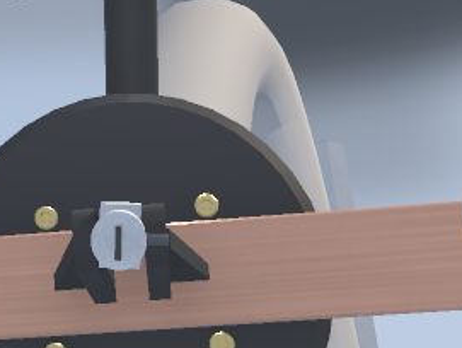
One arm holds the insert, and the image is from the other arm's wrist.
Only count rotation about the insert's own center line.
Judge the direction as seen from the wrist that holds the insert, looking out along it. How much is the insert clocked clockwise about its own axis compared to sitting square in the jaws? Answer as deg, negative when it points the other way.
-6
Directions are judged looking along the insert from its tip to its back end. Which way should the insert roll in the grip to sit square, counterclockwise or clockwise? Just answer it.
counterclockwise
